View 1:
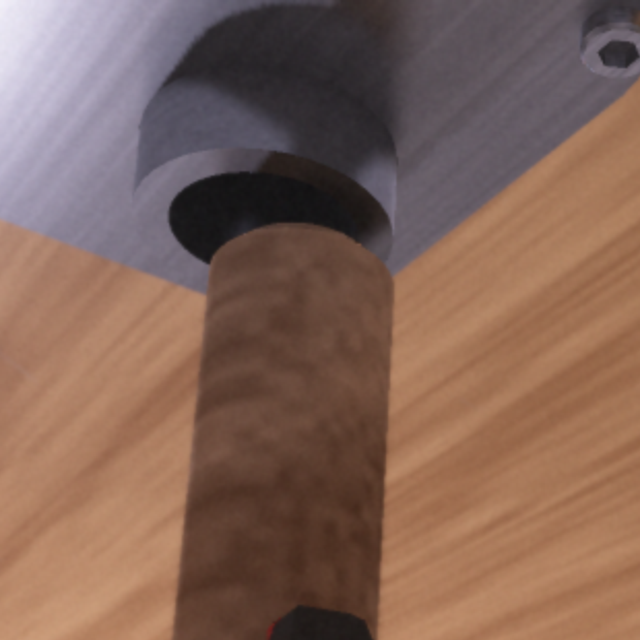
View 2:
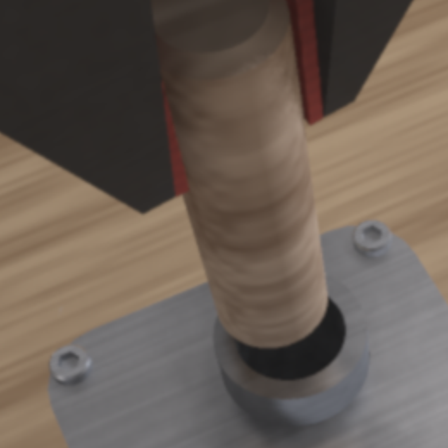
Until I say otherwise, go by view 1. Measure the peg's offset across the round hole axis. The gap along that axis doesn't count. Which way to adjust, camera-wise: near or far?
Near.

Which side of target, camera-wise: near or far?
Far.

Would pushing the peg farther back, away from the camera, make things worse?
Yes

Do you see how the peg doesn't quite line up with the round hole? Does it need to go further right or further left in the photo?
It needs to go further left.

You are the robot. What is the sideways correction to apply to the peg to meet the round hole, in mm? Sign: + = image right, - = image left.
-4 mm

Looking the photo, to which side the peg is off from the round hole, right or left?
Right
